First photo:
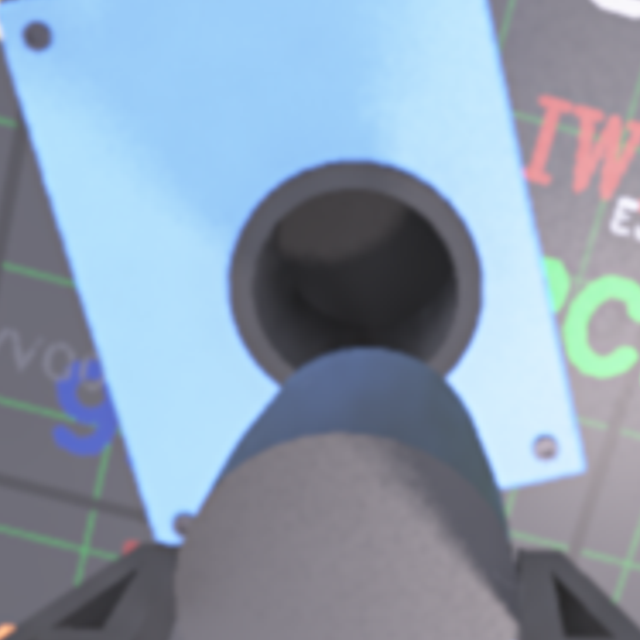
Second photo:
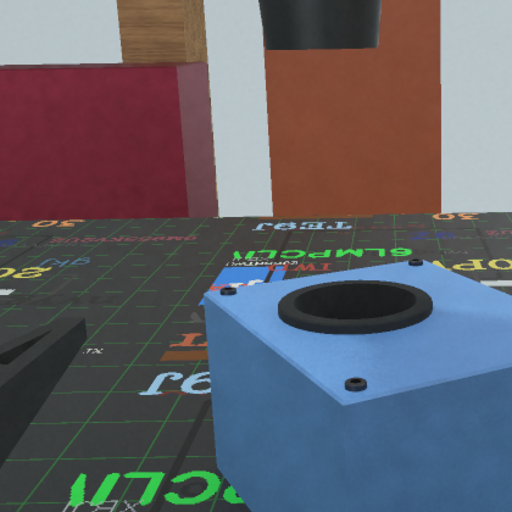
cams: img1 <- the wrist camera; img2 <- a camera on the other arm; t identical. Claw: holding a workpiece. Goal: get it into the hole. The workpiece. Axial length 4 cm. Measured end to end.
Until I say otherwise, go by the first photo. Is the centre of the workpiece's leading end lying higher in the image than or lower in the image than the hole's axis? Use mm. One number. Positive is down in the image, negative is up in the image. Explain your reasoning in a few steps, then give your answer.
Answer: Leading end at (368, 458), hole at (355, 291)
Gap along the axis ≈ 62.5 mm
Pushed straight in, it lands at (389, 326)
Its miss has a component of 34.8 px down in the image
Scale that way ≈ 6.36 px/mm
Offset = 34.8 / 6.36 = 5.5 mm
Final answer: 5.5
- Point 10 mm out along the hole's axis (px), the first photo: (351, 307)
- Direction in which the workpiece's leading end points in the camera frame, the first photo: [0.00, -0.34, 0.94]
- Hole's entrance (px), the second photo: (355, 300)
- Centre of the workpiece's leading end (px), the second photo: (322, 48)
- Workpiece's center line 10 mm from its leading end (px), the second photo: (320, 5)
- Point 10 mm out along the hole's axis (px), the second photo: (354, 262)
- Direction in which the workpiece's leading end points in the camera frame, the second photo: [0.02, 0.96, 0.28]
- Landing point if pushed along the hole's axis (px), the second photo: (331, 296)
